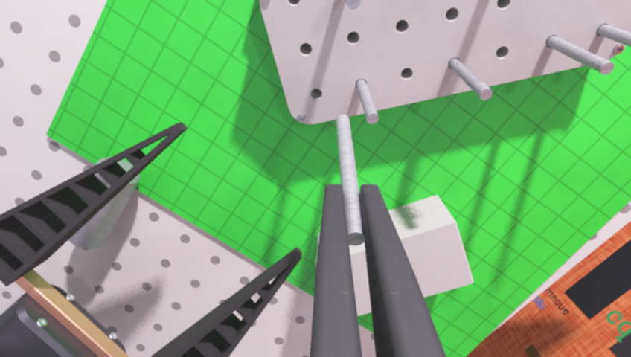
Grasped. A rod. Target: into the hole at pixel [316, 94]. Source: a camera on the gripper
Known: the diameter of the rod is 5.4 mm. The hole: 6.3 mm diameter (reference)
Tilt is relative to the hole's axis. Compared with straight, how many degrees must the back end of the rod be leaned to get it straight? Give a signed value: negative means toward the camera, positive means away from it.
-5°
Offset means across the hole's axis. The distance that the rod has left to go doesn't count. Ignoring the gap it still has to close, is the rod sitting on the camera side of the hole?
Yes
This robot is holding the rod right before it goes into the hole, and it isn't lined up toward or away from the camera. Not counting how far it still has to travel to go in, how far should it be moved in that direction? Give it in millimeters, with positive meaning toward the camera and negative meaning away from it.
-12.6 mm
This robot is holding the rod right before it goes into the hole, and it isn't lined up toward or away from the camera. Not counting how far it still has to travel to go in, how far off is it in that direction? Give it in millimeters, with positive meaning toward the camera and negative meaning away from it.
+12.6 mm
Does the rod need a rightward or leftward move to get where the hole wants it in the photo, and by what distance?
Leftward, 10.7 mm
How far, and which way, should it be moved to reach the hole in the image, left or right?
10.7 mm left
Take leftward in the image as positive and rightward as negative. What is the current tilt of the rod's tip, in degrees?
-2°
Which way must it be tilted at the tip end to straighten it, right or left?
left
